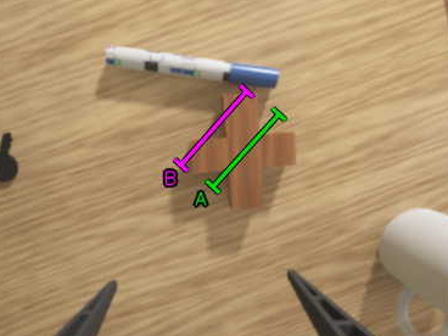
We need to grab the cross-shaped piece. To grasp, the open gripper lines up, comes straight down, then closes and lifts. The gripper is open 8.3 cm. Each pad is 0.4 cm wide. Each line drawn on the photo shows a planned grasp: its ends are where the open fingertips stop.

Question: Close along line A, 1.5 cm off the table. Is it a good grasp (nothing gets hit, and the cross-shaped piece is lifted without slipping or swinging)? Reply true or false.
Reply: true
